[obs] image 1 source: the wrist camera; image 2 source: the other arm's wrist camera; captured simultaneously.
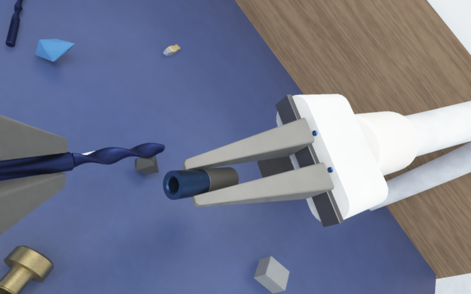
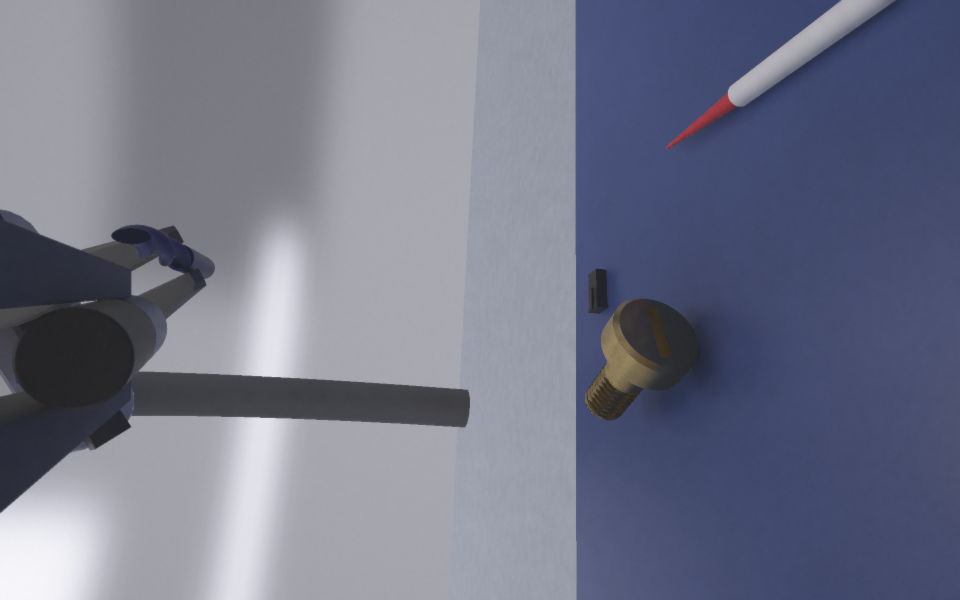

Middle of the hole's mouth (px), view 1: [172, 185]
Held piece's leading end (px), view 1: [161, 148]
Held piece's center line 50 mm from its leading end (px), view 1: [78, 160]
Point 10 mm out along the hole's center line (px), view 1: [159, 186]
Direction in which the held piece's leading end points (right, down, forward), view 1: [0.66, -0.11, 0.74]
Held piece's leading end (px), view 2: [131, 236]
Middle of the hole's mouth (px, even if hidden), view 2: [128, 329]
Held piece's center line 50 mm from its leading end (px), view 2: [176, 256]
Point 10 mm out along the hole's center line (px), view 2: [134, 325]
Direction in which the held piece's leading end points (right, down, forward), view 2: [0.25, -0.04, -0.97]
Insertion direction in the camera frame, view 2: [0.38, 0.04, -0.92]
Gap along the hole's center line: 1 mm
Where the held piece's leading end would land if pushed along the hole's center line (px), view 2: [130, 235]
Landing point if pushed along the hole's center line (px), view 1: [162, 148]
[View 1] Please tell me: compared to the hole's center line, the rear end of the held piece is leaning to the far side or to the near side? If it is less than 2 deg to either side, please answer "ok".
Far side
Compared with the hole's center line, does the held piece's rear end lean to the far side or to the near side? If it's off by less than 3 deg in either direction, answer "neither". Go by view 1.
Far side
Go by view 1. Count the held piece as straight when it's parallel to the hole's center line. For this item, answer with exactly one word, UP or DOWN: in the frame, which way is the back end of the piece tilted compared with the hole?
DOWN
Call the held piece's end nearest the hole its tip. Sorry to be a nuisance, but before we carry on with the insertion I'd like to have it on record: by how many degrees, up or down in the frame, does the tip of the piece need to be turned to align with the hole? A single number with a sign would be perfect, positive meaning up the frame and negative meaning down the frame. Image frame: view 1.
-7°
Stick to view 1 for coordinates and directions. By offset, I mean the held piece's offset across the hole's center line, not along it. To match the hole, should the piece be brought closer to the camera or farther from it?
Closer
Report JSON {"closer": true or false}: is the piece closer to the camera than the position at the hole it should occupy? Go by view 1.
{"closer": false}
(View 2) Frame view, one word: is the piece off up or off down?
up
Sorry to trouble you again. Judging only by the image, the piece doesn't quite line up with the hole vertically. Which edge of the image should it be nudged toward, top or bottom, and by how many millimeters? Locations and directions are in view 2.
Bottom, 25 mm
